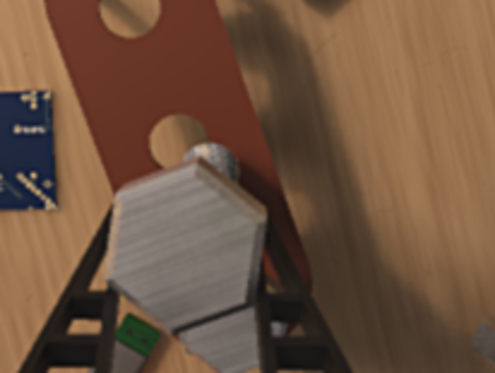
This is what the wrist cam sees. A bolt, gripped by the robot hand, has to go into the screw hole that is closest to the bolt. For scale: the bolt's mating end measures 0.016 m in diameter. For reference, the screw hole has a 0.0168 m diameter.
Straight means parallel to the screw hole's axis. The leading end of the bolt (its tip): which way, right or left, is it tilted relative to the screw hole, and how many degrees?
Right, 5°
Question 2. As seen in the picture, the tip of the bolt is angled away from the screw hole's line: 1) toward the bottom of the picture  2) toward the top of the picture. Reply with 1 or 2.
1
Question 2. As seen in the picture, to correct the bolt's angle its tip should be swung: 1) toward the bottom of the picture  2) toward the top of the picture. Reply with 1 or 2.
2
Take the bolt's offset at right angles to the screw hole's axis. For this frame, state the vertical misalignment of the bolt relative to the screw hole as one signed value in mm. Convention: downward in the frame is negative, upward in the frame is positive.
-5.8 mm
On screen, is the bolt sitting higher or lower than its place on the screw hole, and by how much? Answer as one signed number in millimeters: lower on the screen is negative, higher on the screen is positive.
-5.8 mm
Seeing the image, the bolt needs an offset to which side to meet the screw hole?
The left
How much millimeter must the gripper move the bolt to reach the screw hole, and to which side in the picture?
8.2 mm to the left
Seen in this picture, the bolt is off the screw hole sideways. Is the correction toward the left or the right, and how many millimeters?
Toward the left, 8.2 mm
